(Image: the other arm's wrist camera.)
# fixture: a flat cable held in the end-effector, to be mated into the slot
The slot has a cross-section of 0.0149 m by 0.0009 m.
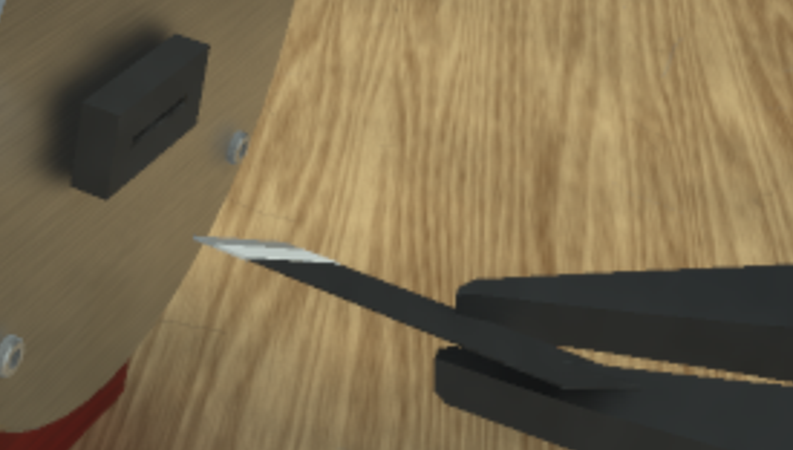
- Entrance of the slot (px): [160, 120]
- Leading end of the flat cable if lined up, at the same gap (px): [259, 156]
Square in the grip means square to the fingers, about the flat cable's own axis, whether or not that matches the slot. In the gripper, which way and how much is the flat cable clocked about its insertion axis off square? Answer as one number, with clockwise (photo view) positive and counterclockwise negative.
25°
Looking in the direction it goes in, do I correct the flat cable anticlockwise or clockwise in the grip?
anticlockwise
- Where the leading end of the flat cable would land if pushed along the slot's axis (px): [141, 203]
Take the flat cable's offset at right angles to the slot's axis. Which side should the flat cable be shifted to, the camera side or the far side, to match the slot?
The camera side, 4.3 mm.
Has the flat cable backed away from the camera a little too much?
Yes
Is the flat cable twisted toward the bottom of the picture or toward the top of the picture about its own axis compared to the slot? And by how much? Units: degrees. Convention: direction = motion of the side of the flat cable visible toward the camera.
Up, 19°
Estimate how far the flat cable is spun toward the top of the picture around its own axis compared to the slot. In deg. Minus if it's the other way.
+19
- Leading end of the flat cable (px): [239, 240]
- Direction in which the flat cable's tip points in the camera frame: [-0.50, -0.14, 0.85]
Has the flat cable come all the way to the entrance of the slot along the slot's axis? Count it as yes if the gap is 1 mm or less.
No
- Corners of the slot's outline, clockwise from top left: [133, 139], [186, 96], [185, 102], [132, 145]
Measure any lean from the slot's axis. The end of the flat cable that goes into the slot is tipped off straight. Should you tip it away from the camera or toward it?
toward
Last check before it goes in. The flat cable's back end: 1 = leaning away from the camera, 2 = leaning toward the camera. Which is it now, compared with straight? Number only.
2
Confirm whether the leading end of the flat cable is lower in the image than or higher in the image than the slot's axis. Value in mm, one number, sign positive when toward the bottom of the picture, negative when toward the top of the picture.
+10.5
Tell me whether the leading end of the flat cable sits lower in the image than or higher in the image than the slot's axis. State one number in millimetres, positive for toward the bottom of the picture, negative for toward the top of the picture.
+10.5
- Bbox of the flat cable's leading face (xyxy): [194, 235, 283, 245]
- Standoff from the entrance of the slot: 13.5 mm
